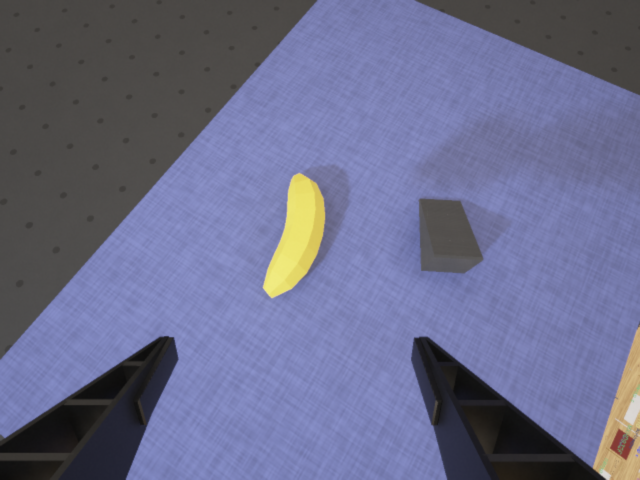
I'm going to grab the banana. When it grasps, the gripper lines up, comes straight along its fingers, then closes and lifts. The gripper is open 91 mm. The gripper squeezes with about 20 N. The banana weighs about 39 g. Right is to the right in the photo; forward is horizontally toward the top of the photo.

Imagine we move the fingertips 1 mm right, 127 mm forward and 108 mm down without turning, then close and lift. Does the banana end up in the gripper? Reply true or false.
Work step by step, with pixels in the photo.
Open fingertips: (250, 188) and (366, 188)
Their height above the table: 10 mm
Way in: clear.
The fingers overlap it by 26 mm from their tips.
Width at the pads: 26 mm
Once gripped, the pads press on it about 10° from head-on.
Weight: about 39 g
Center of mass: (299, 231)
The pads can hold that.
Answer: true
